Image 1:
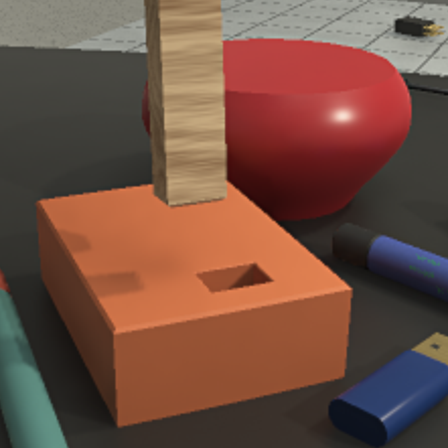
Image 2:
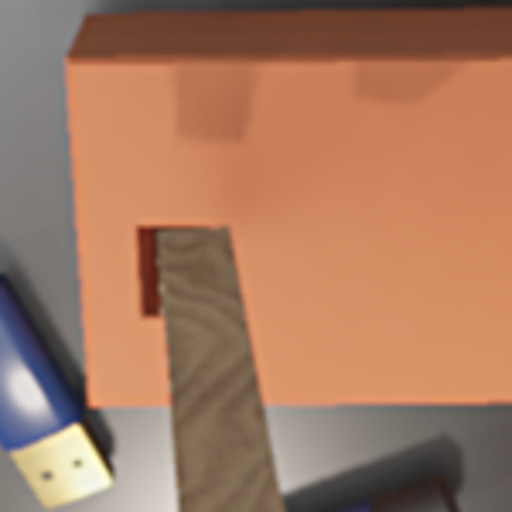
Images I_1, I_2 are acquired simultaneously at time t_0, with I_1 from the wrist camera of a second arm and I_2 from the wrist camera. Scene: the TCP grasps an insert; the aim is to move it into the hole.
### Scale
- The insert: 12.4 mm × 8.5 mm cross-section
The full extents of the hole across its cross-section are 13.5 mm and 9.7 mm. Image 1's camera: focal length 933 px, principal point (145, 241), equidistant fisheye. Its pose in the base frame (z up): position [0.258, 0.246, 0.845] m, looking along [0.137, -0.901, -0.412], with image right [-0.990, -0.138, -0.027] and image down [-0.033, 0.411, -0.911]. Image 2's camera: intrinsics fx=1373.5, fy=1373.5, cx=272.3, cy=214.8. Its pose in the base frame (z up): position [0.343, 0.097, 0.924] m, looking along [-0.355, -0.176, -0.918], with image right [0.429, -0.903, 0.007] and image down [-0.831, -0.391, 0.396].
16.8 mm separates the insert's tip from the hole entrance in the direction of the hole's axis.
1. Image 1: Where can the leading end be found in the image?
(189, 199)
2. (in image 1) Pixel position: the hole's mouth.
(233, 276)
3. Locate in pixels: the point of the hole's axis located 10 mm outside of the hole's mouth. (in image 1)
(234, 232)
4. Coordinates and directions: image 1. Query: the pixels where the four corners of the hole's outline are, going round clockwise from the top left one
(194, 272), (253, 262), (273, 281), (211, 292)
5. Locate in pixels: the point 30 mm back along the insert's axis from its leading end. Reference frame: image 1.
(184, 50)
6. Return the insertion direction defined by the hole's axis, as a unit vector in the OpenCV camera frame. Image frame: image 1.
[0.03, 0.91, 0.41]
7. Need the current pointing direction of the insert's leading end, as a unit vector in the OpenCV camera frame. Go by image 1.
[0.05, 0.95, 0.32]
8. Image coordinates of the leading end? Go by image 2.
(195, 272)
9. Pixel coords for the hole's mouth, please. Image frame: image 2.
(175, 272)
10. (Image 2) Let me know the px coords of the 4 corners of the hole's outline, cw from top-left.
(136, 226), (210, 225), (212, 316), (141, 317)
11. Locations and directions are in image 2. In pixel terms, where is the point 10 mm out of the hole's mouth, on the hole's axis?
(170, 306)
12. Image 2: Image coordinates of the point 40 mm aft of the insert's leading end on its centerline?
(219, 460)
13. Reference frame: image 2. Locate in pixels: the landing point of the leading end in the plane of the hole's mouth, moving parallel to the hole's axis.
(201, 216)
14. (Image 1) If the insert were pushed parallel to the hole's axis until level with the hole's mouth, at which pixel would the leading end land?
(190, 275)
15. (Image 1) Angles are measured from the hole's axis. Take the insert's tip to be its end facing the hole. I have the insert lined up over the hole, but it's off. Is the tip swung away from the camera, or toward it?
Toward the camera.
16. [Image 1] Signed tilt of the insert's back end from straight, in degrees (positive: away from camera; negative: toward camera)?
+5°
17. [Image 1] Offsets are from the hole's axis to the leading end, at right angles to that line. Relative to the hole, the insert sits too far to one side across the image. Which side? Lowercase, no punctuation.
left
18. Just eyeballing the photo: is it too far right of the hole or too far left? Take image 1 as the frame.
It's too far left.
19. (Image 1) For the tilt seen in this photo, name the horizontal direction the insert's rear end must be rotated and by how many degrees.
Right, 2°
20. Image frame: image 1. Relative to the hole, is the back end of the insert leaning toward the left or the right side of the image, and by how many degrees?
Toward the left side, 2 degrees
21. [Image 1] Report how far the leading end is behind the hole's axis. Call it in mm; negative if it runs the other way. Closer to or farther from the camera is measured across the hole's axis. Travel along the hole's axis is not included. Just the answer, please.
0.5
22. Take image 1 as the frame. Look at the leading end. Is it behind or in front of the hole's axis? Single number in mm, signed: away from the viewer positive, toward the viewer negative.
0.5
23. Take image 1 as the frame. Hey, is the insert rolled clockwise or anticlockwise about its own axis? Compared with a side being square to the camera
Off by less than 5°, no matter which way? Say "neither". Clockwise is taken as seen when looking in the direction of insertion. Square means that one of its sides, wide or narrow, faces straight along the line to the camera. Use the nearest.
Anticlockwise
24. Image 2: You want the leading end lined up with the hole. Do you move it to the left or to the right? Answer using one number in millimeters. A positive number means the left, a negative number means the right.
2.6
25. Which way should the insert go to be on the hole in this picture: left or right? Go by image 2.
left
